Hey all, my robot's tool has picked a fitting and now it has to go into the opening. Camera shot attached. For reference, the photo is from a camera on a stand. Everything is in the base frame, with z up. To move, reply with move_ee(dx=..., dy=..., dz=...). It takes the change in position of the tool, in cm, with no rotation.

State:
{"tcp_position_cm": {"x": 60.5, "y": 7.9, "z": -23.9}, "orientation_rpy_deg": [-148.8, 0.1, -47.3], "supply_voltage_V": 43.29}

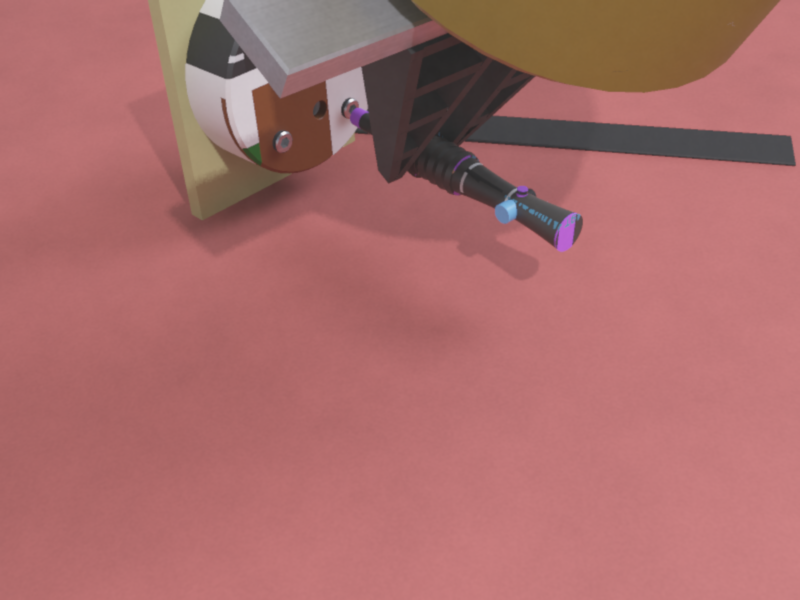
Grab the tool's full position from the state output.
{"x": 60.5, "y": 7.9, "z": -23.9}
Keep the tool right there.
move_ee(dx=0.0, dy=0.0, dz=0.0)
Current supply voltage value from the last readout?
43.29 V
